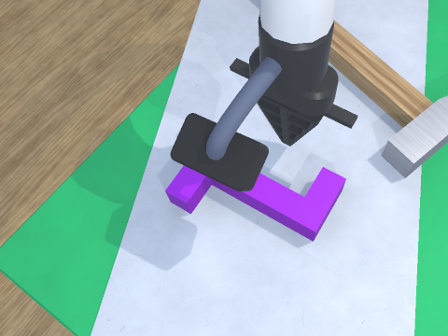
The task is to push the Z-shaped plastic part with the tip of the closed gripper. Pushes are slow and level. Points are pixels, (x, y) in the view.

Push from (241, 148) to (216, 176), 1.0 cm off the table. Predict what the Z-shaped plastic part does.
It slides, and turns counterclockwise by about 15° (seen from above).
